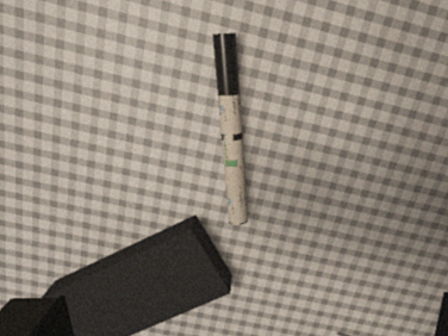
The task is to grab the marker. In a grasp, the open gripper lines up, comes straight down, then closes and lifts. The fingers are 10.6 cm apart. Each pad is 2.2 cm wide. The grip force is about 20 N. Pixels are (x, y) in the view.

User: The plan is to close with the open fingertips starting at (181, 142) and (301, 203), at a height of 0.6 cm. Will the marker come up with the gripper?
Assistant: Yes
